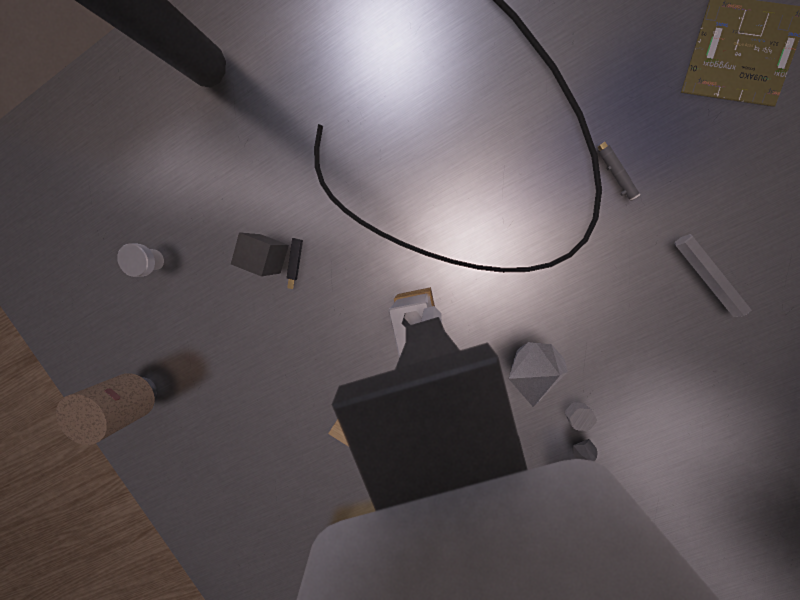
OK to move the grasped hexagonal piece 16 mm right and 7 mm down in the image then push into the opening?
No. That move goes the wrong way. Twist the grasped hexagonal piece 4° clockwise, as seen from its tail end. Move the grasped hexagonal piece 16 mm left and 7 mm down in the image. Then slide it straight in.
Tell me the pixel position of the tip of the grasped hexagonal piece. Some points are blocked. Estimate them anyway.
[431, 315]
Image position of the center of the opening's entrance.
[412, 321]
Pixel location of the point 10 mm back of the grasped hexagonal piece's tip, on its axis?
[431, 318]
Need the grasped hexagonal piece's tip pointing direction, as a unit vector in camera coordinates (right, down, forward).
[0.09, -0.17, 0.98]
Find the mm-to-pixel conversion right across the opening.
1.2
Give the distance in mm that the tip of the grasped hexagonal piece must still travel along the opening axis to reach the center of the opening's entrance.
Unclear from nearly end-on: roughly 0 to 15 mm. A look from the side would help.
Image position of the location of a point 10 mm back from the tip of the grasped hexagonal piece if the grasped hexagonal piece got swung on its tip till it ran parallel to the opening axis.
[431, 318]
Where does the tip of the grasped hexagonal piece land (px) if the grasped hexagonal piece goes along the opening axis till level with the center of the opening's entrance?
[431, 313]
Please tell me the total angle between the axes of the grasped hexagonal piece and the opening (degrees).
0°
